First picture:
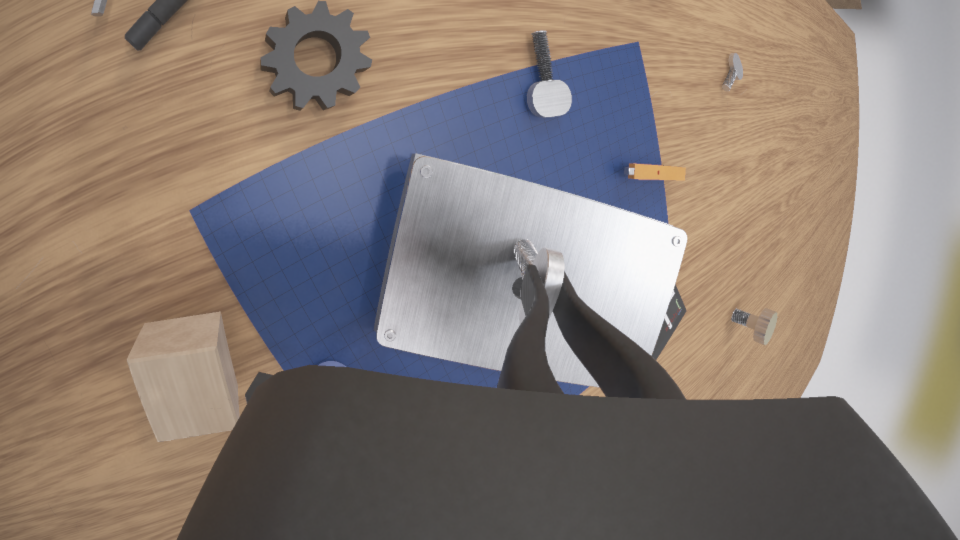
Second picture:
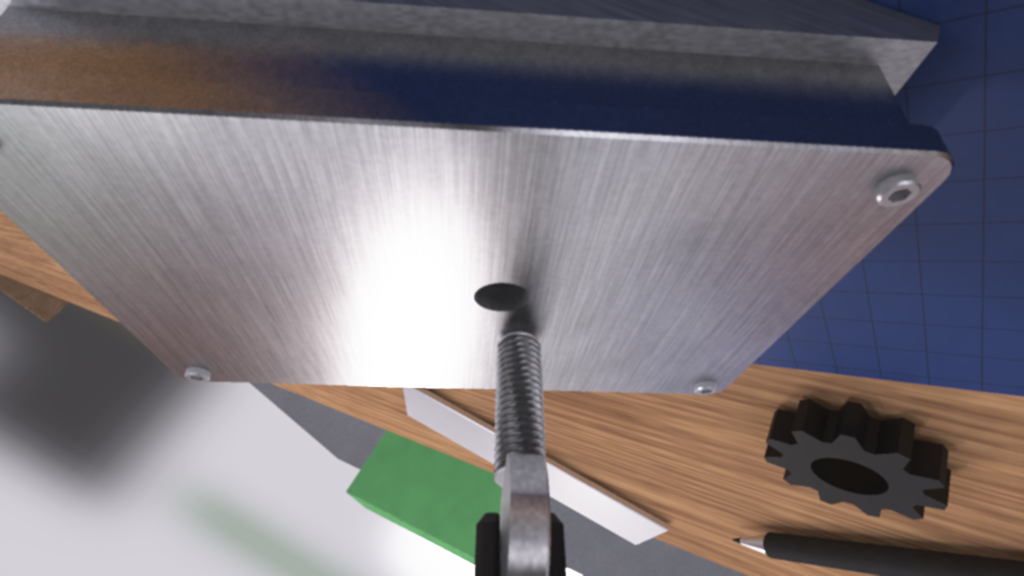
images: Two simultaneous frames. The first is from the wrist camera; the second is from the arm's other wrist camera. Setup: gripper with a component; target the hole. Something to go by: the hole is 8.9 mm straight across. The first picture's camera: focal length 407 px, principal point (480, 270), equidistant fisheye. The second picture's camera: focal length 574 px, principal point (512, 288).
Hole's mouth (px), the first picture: (523, 288)
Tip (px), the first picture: (524, 248)
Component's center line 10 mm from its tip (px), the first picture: (528, 259)
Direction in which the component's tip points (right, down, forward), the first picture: [-0.04, -0.41, 0.91]
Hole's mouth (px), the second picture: (501, 297)
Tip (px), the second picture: (518, 344)
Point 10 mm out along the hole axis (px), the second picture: (501, 355)
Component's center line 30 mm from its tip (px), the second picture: (520, 508)
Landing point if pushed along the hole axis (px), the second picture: (518, 339)
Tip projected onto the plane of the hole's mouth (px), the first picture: (523, 248)
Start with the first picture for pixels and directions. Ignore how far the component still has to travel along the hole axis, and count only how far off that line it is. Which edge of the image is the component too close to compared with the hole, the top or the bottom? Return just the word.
top
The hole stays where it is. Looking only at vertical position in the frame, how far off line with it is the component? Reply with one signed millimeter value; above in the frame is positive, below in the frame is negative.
+15.0 mm
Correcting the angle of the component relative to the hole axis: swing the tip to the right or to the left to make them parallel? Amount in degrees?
Left, 2 deg
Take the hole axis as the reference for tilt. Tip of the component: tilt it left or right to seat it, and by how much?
Left by 2°
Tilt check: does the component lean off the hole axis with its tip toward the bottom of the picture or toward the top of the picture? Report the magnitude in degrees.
Up, 14 deg
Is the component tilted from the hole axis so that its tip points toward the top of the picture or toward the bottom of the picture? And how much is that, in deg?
Up, 14 deg
